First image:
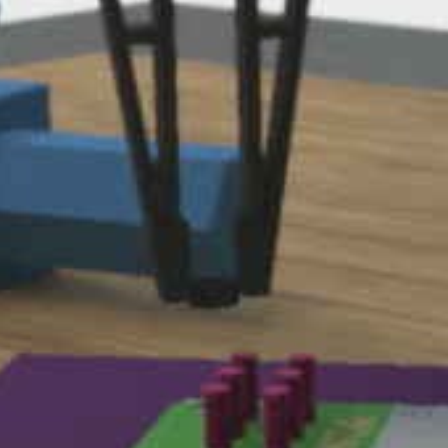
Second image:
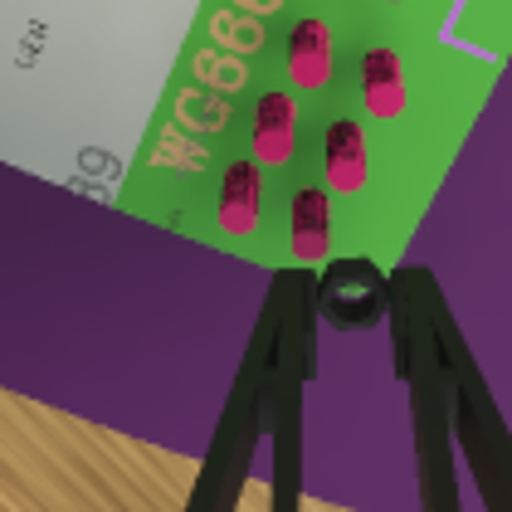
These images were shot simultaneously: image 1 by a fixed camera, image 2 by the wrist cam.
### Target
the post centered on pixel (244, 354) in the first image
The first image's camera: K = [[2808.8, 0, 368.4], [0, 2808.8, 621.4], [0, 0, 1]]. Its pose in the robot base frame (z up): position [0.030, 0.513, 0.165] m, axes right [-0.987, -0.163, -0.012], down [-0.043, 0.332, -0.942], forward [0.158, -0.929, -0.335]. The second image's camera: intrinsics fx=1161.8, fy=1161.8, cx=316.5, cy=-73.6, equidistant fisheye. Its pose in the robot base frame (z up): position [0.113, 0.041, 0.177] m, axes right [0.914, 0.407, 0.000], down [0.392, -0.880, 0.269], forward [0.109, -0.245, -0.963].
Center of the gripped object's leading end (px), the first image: (214, 305)
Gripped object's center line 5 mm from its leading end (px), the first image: (212, 281)
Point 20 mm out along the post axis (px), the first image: (242, 259)
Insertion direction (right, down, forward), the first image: [0.01, 0.94, 0.33]
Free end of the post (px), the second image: (310, 246)
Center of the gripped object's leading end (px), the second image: (351, 283)
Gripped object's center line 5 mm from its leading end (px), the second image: (353, 303)
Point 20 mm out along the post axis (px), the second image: (309, 319)
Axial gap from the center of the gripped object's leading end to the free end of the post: 0.011 m
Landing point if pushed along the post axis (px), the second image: (349, 245)
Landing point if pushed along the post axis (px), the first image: (215, 356)
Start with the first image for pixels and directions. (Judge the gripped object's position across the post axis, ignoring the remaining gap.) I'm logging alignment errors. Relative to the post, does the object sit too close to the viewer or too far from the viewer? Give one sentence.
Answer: It sits too close to the viewer.
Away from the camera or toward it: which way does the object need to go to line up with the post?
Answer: away
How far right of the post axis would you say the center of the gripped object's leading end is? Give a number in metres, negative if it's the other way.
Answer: -0.006
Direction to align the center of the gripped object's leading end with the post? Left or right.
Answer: Right
